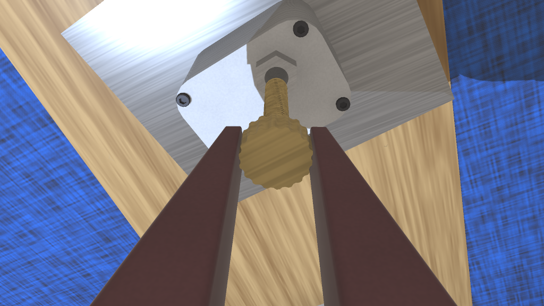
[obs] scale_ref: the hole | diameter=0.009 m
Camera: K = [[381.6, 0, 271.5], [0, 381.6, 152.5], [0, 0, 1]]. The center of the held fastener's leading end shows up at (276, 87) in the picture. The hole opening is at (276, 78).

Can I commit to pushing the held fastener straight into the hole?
Yes. It's lined up and straight, so slide it straight in.
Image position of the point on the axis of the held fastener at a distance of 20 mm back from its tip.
(276, 113)
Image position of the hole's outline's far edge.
(276, 89)
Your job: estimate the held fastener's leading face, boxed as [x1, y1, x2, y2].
[265, 77, 287, 97]
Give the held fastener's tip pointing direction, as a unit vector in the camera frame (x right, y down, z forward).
[0.01, -0.54, 0.84]
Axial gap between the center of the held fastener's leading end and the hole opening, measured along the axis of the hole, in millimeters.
9.3 mm
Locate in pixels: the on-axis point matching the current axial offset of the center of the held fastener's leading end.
(276, 88)
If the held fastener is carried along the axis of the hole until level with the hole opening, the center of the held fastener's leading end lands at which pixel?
(276, 77)
